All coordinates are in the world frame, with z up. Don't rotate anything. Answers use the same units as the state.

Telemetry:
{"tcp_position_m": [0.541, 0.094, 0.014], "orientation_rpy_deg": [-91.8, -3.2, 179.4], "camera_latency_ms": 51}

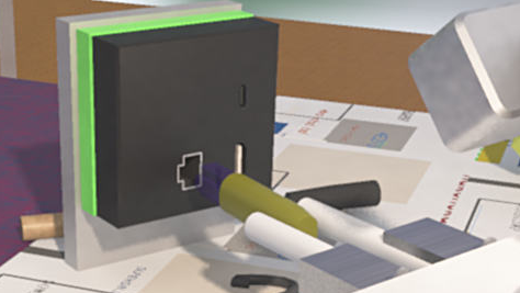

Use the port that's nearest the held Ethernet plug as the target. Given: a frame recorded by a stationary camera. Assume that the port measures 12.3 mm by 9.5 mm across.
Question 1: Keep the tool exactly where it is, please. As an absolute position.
[0.541, 0.094, 0.014]
